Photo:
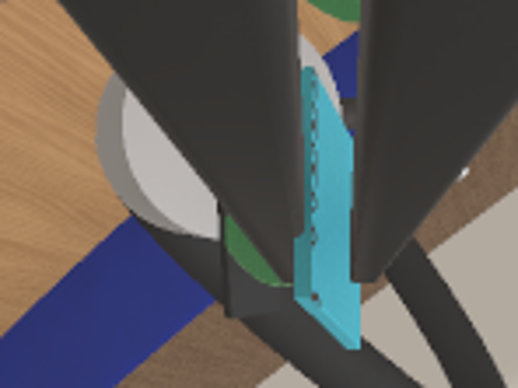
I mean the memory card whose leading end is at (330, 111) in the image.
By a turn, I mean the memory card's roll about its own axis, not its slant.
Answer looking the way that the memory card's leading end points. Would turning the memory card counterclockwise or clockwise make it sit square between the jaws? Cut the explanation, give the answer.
clockwise
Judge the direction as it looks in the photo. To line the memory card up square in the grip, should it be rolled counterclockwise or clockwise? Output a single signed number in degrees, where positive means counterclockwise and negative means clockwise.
-16
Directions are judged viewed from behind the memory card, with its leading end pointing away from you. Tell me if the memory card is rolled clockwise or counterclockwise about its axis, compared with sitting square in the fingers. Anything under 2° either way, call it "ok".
counterclockwise
